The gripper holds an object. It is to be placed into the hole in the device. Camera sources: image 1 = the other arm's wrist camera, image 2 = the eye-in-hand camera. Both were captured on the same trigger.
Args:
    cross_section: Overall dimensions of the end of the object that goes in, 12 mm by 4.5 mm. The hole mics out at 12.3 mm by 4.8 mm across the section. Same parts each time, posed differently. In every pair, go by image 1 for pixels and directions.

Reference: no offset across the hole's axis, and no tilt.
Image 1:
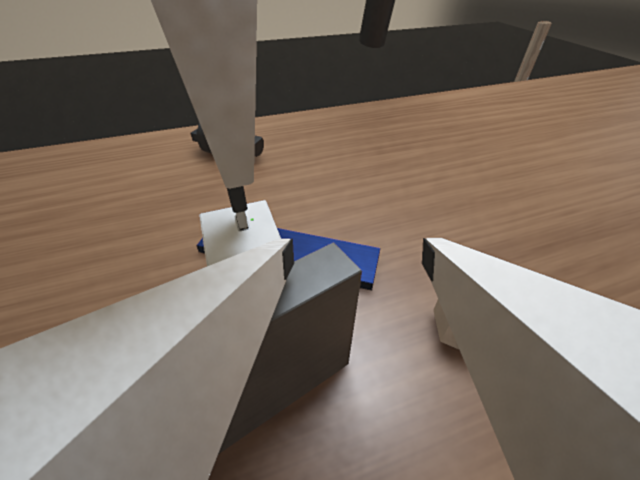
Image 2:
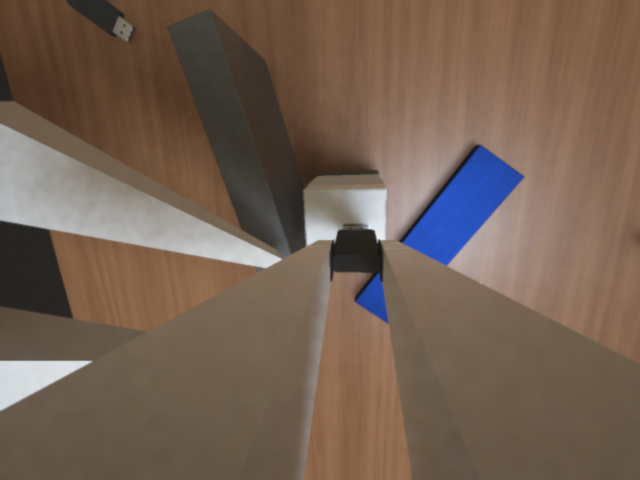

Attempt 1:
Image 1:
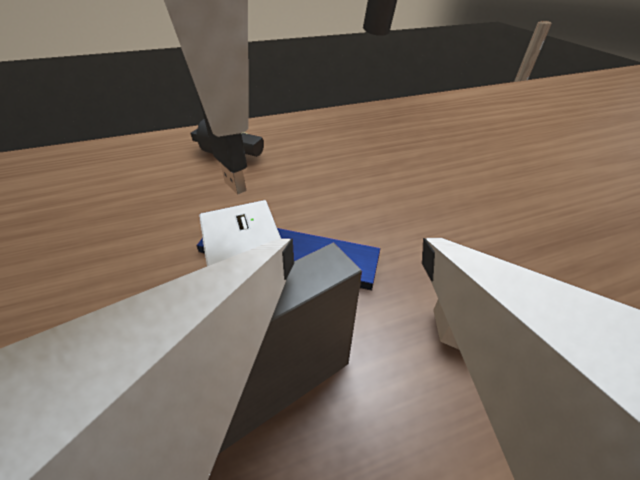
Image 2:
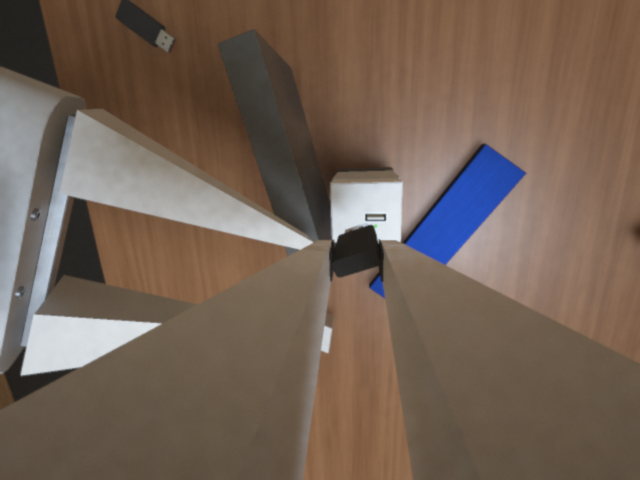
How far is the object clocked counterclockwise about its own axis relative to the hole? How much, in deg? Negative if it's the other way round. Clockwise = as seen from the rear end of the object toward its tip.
19
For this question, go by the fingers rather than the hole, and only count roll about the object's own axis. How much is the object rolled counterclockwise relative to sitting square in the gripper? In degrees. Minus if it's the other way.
19
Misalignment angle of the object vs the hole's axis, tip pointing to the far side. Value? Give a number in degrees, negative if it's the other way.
0
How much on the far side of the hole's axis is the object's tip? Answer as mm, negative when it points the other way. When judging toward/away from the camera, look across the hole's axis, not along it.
-10.2
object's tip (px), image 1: [235, 186]
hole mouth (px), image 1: [242, 222]
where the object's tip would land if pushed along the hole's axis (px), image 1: [245, 234]
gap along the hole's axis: 28.6 mm

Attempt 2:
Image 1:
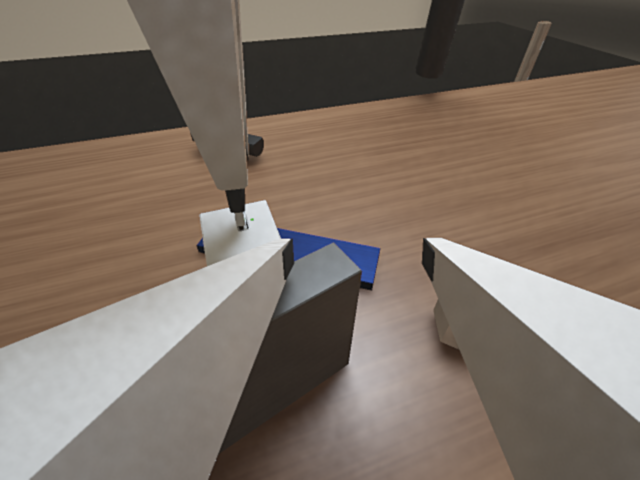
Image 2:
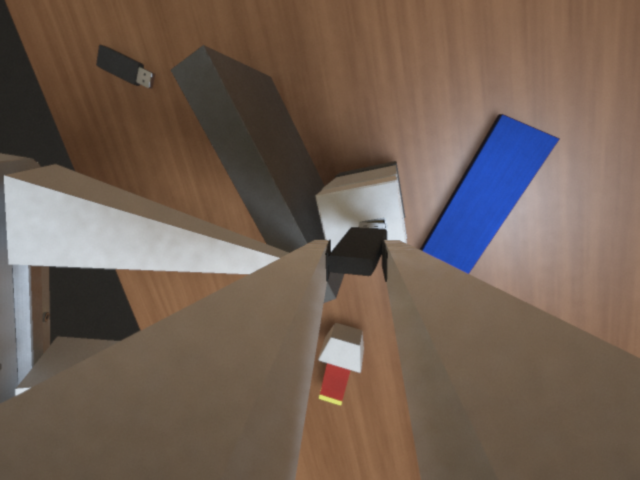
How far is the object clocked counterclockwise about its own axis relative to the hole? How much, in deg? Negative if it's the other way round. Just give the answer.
-11
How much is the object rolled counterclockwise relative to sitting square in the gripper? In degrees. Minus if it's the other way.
0
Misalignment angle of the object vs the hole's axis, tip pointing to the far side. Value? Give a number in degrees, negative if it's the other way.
7
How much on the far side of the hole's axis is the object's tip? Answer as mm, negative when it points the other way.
0.0
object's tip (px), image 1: [241, 217]
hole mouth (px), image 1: [242, 222]
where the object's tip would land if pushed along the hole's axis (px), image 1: [242, 222]
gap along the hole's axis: 3.0 mm
